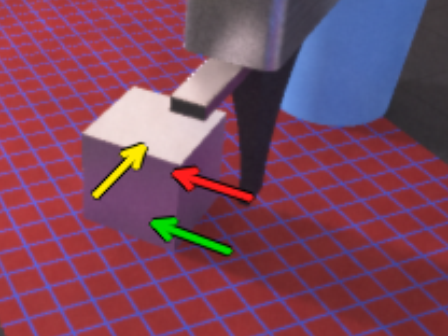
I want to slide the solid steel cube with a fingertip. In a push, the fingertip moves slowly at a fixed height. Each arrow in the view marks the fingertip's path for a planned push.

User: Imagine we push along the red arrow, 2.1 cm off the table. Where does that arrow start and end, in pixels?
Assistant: From (249, 197) to (176, 173)

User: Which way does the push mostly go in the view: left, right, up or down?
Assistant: left

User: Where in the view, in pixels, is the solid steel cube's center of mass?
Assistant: (153, 166)

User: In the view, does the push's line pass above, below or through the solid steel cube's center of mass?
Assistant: Through it

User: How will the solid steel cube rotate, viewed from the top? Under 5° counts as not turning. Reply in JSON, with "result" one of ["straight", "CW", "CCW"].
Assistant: {"result": "straight"}
